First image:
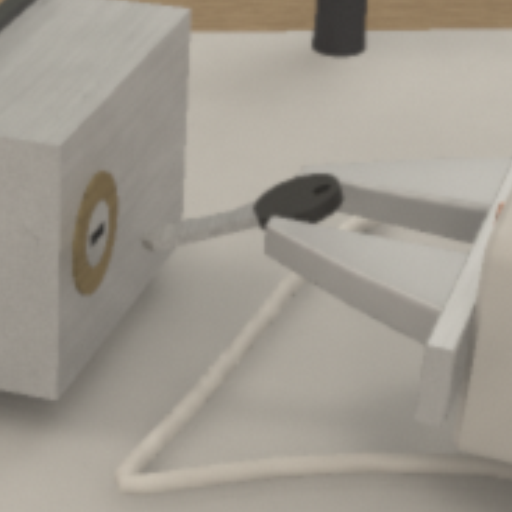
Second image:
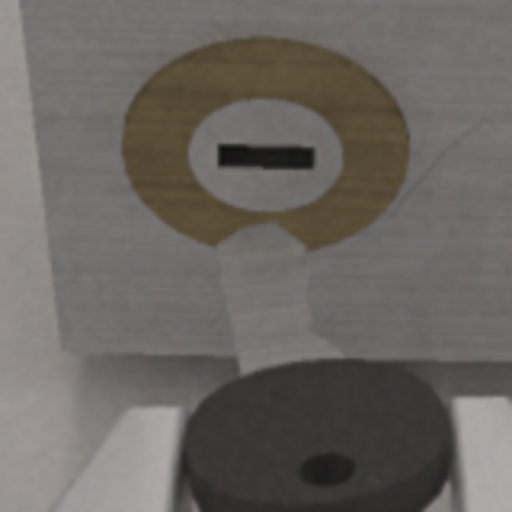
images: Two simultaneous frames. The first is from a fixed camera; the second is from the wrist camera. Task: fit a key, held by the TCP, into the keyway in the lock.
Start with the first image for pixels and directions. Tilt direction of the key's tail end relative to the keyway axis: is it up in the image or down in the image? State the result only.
Up

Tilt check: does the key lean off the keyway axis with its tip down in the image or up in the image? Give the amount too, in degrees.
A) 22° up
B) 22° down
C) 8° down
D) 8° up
B

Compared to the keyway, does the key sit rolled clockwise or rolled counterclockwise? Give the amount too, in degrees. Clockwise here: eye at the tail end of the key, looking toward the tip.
Counterclockwise, 5°

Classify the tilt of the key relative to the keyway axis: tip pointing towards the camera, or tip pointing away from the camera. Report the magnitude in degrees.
Away, 2°

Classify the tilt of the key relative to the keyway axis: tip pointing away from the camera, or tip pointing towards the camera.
Away
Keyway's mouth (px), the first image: [97, 233]
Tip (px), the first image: [143, 241]
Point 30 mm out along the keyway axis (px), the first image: [228, 254]
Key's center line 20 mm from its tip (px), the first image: [229, 219]
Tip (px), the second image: [263, 236]
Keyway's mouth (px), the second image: [266, 156]
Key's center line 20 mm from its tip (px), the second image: [290, 342]
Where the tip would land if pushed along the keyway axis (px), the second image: [266, 156]
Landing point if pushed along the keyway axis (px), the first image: [97, 233]
